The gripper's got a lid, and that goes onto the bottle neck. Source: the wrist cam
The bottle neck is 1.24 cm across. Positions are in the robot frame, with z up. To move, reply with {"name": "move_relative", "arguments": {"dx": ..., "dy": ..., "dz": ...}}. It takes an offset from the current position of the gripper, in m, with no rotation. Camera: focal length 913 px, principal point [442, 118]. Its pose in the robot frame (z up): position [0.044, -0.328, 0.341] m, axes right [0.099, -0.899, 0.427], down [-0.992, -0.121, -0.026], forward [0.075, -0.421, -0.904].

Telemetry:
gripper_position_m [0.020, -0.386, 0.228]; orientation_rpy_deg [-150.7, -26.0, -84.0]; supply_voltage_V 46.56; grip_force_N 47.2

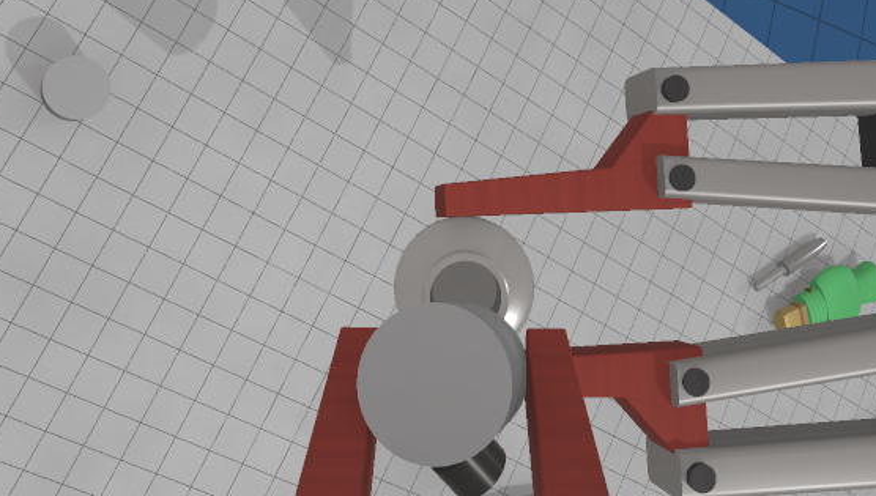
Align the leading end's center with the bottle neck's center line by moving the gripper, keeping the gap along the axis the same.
{"name": "move_relative", "arguments": {"dx": 0.010, "dy": 0.000, "dz": -0.001}}
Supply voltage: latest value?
46.56 V
